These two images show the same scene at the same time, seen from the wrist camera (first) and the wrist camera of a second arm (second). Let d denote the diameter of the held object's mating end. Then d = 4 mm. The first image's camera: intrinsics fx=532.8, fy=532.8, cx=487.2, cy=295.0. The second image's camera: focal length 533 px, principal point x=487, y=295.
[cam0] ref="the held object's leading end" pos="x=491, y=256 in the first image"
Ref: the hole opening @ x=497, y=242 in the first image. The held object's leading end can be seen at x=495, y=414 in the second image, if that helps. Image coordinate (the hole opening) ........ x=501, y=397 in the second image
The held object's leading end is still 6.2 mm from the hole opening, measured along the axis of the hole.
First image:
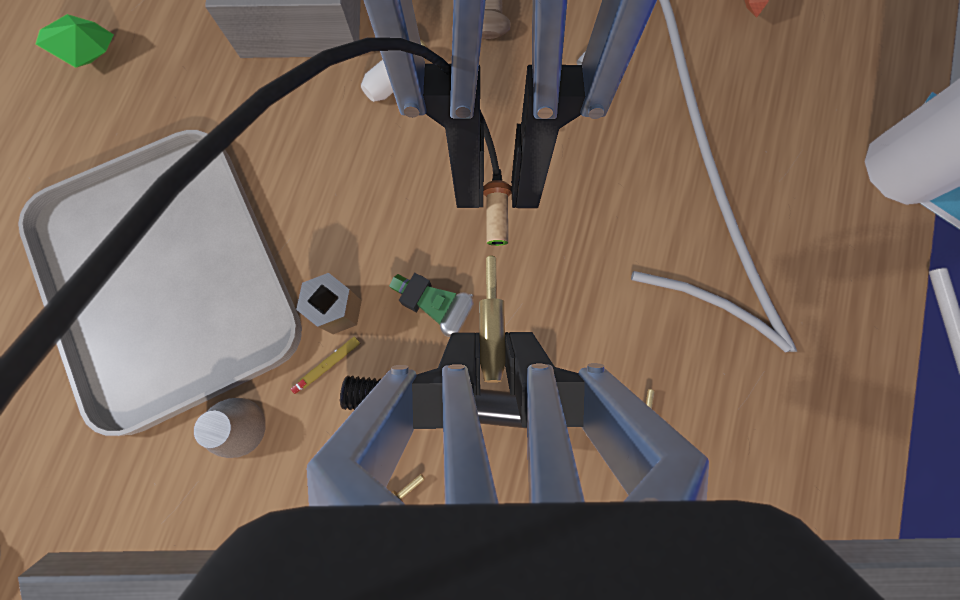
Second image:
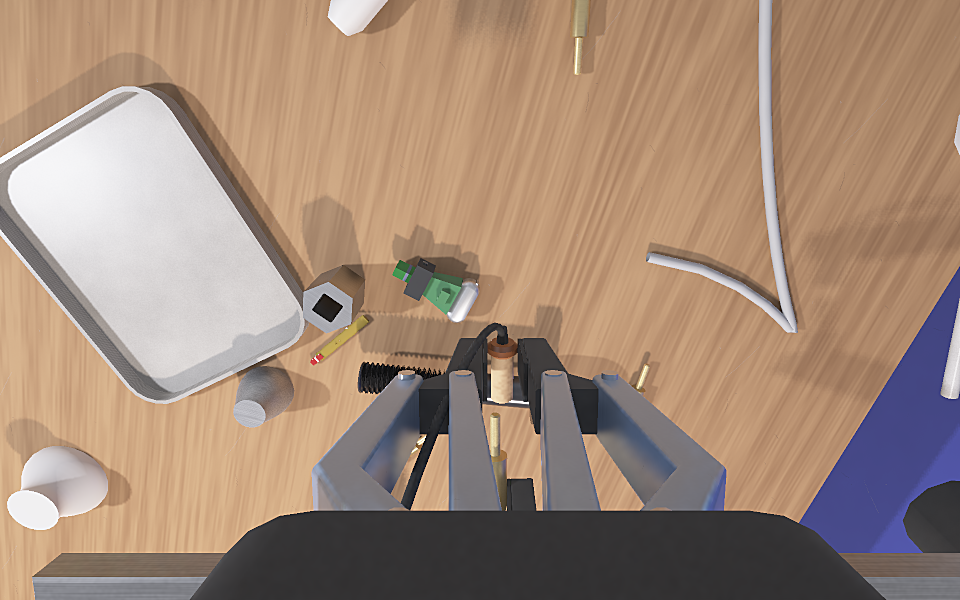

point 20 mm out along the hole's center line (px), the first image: x=497, y=293
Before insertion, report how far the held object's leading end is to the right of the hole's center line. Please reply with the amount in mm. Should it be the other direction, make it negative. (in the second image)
-2.5
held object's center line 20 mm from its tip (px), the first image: x=491, y=307
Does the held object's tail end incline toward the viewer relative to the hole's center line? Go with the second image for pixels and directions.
yes
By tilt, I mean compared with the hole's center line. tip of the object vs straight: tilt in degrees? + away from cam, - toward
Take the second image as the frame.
+7°
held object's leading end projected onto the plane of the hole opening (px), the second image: x=495, y=400
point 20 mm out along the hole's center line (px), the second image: x=501, y=439
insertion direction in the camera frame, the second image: [0.00, -0.92, -0.38]
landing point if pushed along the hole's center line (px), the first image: x=491, y=241
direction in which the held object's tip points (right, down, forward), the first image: [-0.01, -0.96, 0.29]
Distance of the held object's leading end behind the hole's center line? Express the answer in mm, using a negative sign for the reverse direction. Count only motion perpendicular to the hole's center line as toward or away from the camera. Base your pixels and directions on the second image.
-2.4
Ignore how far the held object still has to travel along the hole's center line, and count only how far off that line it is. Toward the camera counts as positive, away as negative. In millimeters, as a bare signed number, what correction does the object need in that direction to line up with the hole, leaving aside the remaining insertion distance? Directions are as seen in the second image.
-2.4
